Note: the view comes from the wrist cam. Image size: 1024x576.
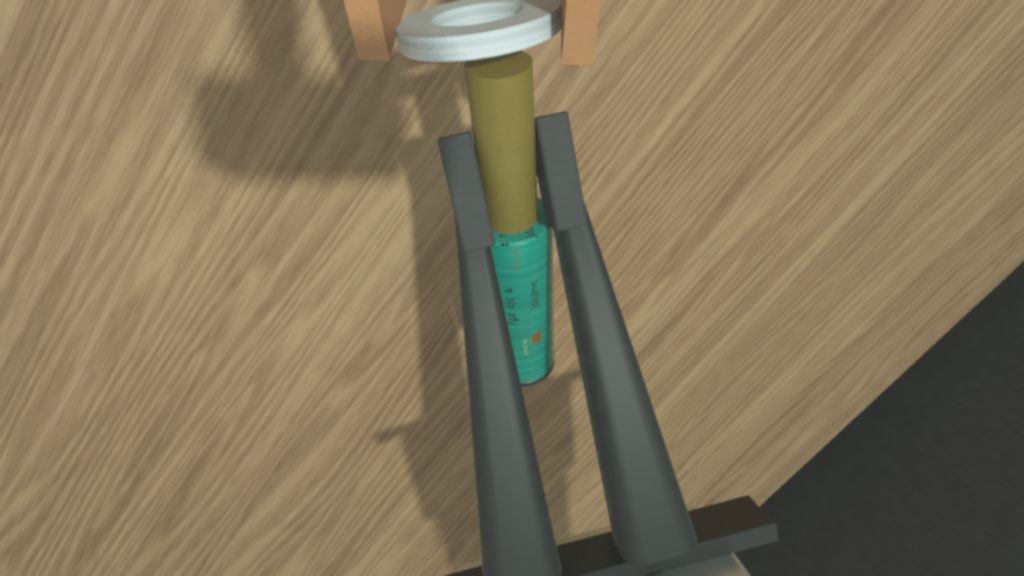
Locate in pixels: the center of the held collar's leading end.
(481, 36)
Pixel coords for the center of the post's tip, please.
(498, 62)
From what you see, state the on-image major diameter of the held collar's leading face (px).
164 px
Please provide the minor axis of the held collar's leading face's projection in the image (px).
40 px
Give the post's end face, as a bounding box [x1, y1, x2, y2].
[464, 48, 532, 78]
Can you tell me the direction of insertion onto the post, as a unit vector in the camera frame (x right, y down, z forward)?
[0.06, 0.68, 0.73]
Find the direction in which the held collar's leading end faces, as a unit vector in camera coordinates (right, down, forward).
[0.13, 0.78, 0.61]
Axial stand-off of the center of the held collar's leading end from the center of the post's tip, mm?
4.8 mm
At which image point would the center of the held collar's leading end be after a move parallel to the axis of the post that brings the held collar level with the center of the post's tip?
(483, 59)
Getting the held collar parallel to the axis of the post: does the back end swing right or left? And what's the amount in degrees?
right, 3°
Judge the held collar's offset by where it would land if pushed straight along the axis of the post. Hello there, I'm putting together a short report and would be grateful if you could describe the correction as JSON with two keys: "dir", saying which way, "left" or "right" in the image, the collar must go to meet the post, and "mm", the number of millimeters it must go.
{"dir": "right", "mm": 3.0}
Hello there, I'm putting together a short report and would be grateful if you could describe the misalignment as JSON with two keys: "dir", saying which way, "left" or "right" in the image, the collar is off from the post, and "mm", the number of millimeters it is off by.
{"dir": "left", "mm": 3.0}
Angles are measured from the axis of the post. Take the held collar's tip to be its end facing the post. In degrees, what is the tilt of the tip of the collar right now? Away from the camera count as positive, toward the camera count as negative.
-9°
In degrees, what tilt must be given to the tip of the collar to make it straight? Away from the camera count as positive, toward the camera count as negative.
+9°
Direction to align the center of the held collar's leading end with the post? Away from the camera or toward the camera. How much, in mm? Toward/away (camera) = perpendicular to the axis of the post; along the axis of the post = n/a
toward, 2.0 mm
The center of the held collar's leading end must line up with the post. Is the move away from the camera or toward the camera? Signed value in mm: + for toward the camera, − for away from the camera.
2.0
